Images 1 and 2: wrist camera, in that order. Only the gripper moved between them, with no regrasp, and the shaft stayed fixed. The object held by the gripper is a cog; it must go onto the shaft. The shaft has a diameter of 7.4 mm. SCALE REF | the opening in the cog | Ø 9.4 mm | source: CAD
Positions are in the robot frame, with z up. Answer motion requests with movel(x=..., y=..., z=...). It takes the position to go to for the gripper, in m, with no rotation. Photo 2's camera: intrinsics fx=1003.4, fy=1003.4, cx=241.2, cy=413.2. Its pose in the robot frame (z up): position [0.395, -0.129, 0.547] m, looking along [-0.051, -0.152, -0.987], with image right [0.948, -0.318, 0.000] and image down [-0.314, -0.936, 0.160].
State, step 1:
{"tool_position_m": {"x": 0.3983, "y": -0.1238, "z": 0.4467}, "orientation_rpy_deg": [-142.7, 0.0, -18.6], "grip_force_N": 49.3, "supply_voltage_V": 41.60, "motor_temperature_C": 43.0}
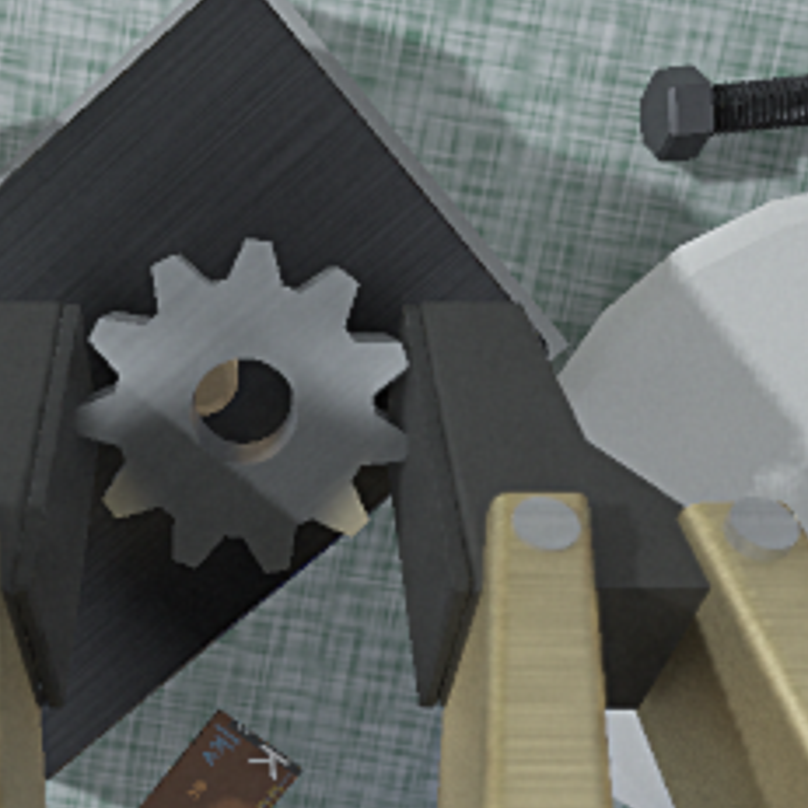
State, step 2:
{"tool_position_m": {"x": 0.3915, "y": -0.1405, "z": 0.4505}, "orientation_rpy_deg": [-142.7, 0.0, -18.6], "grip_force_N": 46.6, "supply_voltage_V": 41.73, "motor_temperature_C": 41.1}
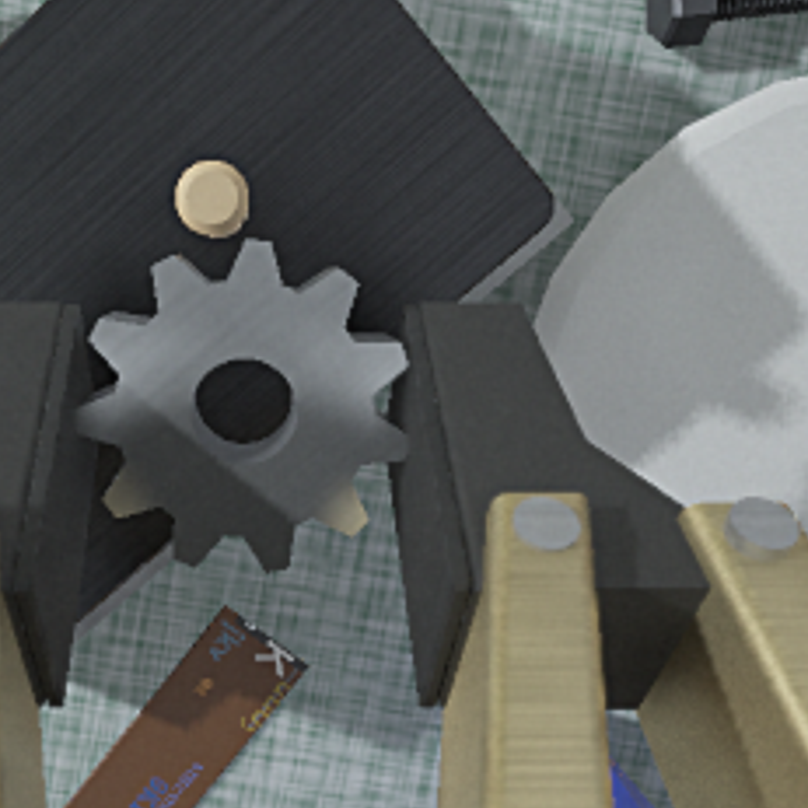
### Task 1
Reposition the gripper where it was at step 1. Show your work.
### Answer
Now at {"x": 0.3915, "y": -0.1405, "z": 0.4505}
Move by {"x": 0.0068, "y": 0.0167, "z": -0.0038}
x: 0.3915 + 0.0068 = 0.3983
y: -0.1405 + 0.0167 = -0.1238
z: 0.4505 - 0.0038 = 0.4467
Final answer: movel(x=0.3983, y=-0.1238, z=0.4467)
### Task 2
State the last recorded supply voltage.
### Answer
41.73 V
